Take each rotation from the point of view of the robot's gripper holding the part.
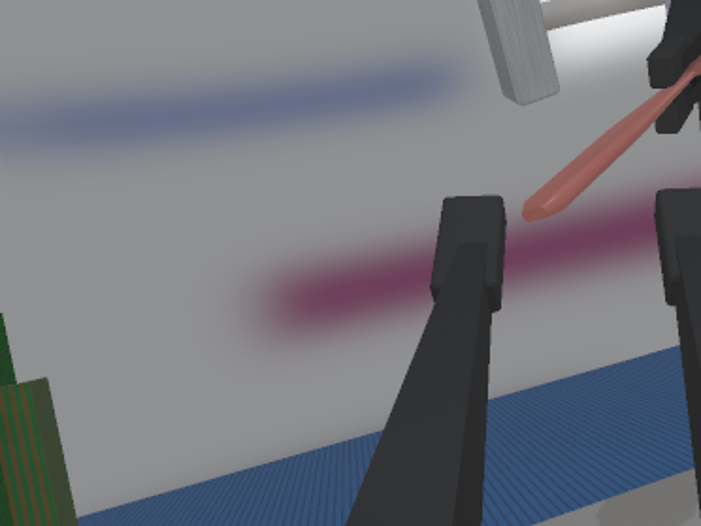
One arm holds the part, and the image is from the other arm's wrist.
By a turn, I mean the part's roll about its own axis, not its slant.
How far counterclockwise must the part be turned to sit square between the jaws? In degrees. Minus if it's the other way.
19
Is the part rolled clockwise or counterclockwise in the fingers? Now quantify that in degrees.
Clockwise, 19 deg
